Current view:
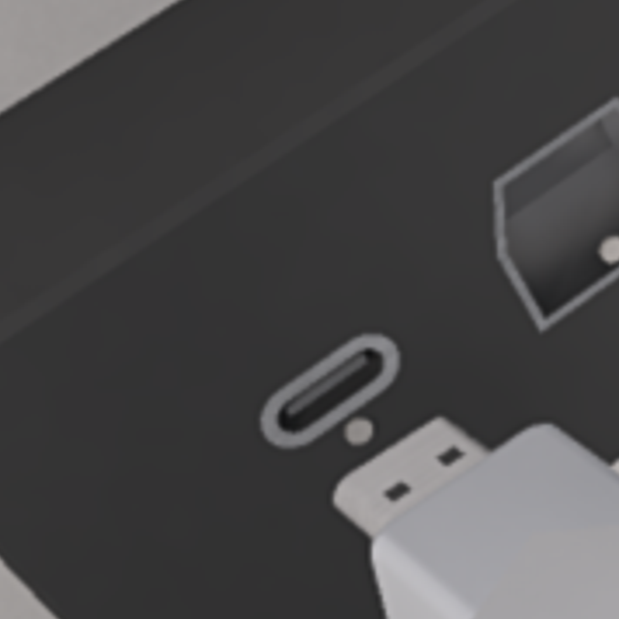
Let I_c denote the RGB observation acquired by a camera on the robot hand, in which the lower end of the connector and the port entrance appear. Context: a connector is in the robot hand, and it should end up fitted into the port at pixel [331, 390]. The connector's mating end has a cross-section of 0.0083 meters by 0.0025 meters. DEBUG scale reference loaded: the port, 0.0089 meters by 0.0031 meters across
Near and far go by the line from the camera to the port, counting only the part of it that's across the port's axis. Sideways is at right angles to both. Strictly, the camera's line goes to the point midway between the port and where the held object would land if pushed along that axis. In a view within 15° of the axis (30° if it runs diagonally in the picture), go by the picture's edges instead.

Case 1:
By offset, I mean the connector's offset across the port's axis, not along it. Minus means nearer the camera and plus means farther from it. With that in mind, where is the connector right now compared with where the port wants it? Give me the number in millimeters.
-13.8 mm
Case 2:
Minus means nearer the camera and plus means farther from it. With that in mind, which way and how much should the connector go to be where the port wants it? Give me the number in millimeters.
+13.8 mm
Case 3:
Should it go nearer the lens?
No
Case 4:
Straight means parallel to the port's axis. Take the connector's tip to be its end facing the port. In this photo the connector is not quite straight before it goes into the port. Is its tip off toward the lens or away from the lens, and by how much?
Toward the lens, 8°
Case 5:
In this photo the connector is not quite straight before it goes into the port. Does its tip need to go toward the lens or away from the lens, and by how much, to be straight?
Away from the lens, 8°
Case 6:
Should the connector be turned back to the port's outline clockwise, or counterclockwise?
counterclockwise
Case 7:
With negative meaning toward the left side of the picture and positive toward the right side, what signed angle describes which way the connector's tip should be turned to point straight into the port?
+10°
